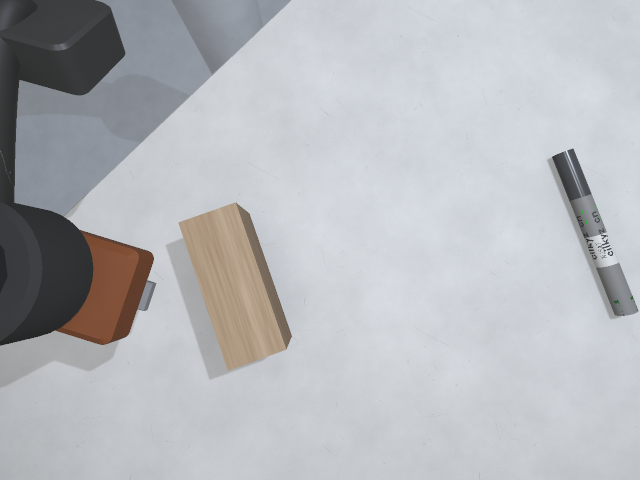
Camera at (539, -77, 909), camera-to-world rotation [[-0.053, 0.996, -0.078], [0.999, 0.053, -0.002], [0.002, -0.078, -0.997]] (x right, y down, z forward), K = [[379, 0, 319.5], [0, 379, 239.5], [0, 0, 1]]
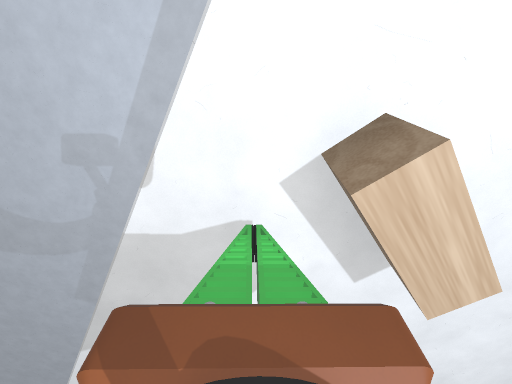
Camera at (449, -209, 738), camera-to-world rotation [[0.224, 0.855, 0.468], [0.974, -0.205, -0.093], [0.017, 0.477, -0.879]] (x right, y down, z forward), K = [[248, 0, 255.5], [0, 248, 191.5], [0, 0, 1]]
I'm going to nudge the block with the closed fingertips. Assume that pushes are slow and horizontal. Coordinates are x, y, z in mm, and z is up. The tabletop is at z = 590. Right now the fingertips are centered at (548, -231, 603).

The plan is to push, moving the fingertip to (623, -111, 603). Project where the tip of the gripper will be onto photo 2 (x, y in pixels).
(426, 275)

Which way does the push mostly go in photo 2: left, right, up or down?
right

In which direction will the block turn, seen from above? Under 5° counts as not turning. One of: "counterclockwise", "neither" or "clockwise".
counterclockwise
